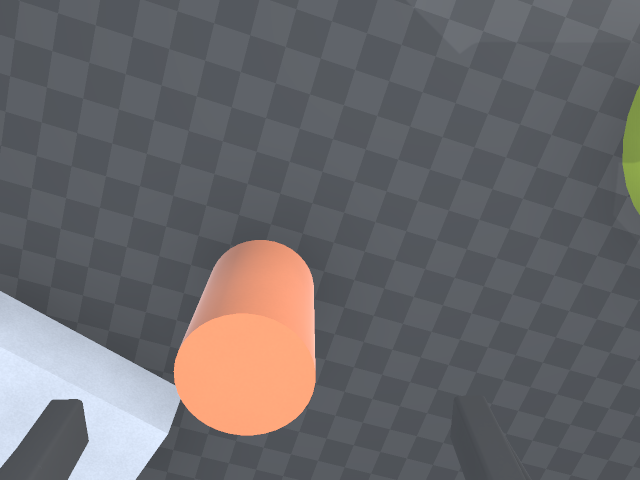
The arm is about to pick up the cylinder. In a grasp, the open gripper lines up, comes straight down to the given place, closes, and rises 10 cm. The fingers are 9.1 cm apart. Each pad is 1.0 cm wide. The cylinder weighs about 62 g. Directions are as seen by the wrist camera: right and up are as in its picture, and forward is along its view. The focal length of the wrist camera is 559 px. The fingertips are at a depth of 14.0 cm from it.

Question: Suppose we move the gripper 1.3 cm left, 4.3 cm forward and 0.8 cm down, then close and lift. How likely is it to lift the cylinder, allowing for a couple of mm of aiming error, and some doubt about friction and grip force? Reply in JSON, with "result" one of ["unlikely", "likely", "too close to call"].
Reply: {"result": "unlikely"}
